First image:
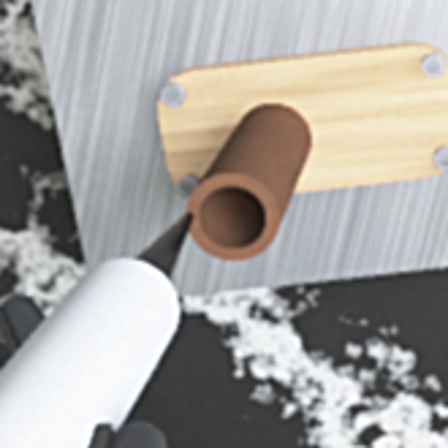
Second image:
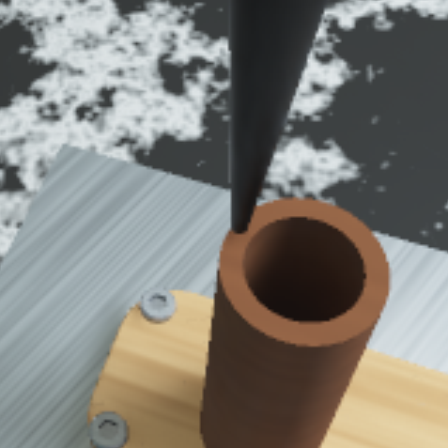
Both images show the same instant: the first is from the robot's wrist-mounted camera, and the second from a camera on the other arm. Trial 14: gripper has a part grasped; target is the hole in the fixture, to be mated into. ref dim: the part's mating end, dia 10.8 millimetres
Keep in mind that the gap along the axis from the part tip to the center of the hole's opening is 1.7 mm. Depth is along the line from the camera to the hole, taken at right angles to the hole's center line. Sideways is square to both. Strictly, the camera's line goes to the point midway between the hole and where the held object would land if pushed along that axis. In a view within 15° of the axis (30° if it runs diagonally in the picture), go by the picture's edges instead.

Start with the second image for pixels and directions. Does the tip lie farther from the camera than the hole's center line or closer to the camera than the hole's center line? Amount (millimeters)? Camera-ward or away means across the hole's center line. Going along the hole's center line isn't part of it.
Farther, 2.8 mm

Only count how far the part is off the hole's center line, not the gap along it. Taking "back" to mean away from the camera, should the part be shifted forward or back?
forward
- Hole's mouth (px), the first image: (232, 217)
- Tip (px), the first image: (189, 216)
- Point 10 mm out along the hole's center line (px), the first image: (223, 235)
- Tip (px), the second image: (239, 226)
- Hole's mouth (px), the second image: (303, 267)
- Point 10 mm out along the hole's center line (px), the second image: (315, 225)
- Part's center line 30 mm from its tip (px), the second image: (267, 59)
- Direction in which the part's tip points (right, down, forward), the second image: [0.05, 0.61, 0.79]
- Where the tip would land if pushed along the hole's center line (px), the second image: (238, 233)
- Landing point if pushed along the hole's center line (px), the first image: (191, 213)

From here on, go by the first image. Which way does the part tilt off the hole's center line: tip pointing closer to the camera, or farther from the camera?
Farther

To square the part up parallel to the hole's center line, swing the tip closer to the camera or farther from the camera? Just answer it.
Closer

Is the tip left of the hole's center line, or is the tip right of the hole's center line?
Left
